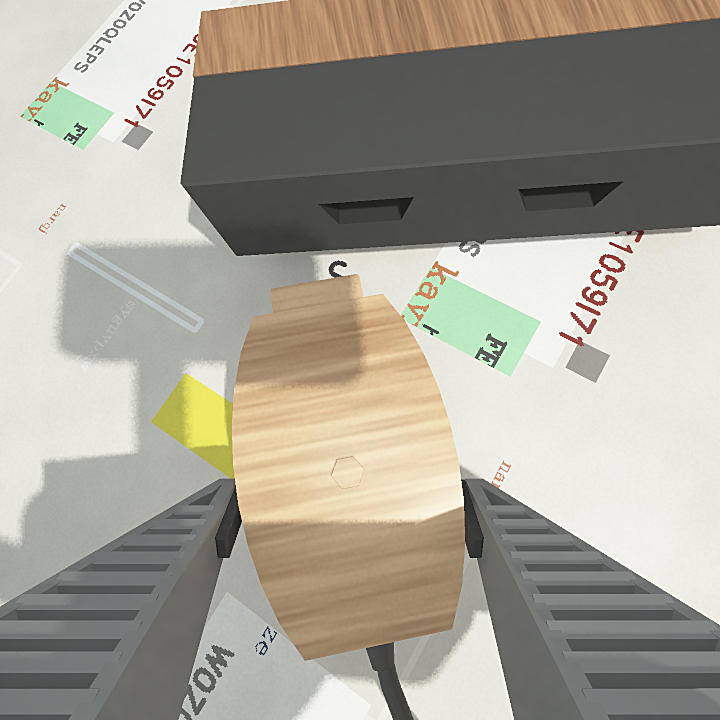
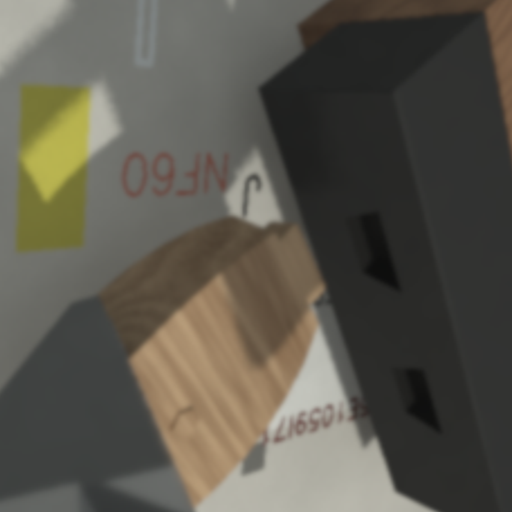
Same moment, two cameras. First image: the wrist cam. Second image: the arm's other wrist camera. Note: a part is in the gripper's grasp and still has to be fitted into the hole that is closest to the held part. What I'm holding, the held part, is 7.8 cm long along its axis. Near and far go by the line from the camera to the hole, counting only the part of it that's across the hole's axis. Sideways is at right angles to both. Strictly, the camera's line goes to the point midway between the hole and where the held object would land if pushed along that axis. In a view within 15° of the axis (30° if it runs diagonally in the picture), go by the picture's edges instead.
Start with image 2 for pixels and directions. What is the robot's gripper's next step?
Swing the part's rear end 2.6° toward the top of the picture and 11.7° to the near side, pivoting on its leading end. Roll it 7.2° counterclockwise, as seen from its rear end. Shift the part 10.9 mm toward the bottom of the picture and 7.5 mm to the far side. Then push it straight in.
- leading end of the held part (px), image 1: (315, 286)
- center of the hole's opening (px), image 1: (367, 211)
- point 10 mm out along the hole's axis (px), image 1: (367, 247)
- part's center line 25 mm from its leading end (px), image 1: (333, 387)
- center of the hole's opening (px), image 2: (371, 249)
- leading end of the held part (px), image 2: (297, 249)
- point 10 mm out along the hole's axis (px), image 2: (345, 275)
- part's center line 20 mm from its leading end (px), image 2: (234, 315)
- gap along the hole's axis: 18.4 mm
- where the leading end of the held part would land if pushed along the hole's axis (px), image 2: (348, 200)
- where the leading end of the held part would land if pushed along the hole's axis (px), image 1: (317, 220)
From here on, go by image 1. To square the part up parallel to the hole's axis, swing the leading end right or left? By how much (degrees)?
11.0° right
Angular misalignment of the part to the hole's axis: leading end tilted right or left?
left
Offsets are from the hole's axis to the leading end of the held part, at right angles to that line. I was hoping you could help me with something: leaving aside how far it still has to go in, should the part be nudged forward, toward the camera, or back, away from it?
forward
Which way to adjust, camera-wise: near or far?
Near.
